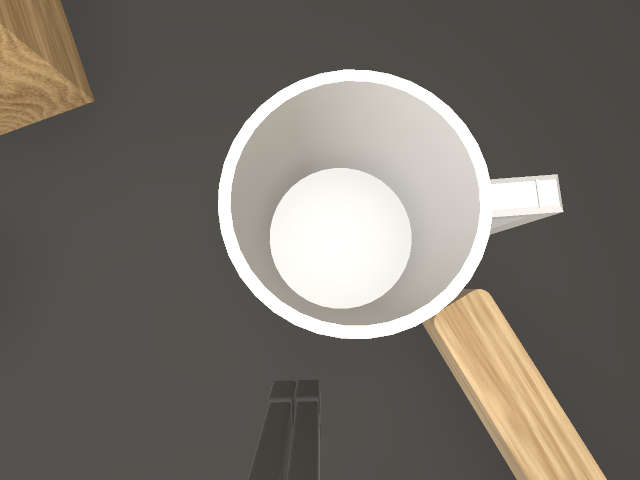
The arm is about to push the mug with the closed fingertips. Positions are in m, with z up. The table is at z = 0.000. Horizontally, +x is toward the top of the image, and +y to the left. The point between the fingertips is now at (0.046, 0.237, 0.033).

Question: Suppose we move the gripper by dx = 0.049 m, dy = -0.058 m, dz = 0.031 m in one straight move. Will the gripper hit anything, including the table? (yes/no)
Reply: yes
